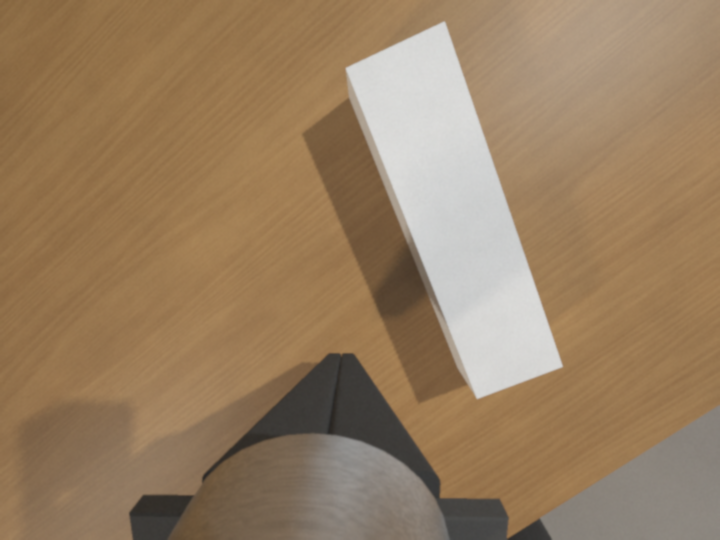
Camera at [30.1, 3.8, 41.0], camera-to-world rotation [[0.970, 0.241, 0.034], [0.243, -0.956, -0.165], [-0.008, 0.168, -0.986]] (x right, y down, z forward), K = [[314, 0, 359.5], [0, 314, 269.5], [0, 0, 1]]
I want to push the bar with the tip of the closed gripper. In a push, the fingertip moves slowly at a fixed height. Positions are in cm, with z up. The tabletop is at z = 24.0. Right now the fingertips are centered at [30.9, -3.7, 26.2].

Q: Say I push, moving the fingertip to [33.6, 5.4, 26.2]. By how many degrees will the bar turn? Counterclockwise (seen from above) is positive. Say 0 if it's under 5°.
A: -16

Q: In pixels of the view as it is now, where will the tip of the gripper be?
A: [443, 201]

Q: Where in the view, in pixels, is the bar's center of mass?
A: [452, 227]

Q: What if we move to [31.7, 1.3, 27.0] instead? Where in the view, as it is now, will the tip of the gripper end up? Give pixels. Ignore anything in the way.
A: [383, 280]

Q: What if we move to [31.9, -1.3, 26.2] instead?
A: [371, 327]
